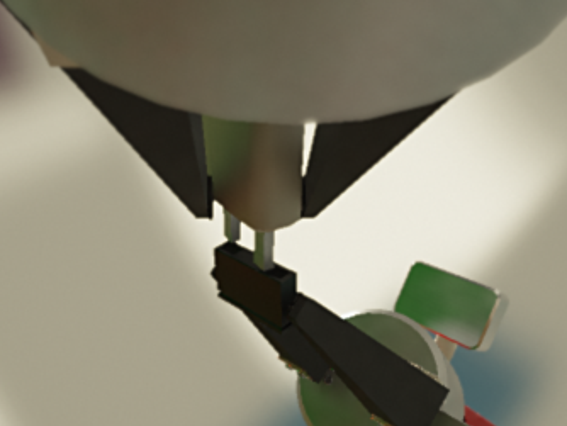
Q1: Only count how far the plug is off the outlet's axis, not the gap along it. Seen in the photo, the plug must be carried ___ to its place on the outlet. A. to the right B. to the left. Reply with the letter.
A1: A

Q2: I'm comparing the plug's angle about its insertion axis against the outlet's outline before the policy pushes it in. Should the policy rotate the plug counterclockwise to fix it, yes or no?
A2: Yes.

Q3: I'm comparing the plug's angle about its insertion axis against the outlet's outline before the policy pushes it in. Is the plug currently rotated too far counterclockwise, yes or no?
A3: No.

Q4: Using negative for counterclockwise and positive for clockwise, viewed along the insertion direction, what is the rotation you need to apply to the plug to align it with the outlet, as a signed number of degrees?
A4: -15°

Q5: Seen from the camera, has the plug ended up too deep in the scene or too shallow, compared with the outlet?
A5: Too deep

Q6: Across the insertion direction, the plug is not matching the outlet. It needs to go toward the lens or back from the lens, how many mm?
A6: Toward the lens, 3.4 mm.

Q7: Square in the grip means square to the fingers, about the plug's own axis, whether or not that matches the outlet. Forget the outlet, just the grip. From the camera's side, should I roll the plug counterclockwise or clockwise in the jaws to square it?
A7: clockwise

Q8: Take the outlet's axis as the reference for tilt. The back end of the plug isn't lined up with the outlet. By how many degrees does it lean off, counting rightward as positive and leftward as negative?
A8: +4°

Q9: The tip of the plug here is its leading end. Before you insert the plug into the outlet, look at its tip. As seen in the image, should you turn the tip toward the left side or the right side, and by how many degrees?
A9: The right side, 4 degrees

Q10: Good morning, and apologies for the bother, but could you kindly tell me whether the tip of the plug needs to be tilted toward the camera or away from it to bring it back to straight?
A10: Away

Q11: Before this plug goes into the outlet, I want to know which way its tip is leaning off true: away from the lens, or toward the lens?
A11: Toward the lens
